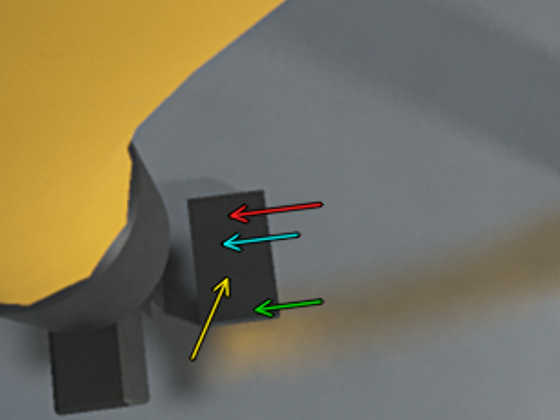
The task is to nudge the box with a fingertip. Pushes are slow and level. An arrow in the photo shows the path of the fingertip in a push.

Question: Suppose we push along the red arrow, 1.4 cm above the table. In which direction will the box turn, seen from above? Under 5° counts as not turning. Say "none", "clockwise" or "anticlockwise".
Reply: anticlockwise
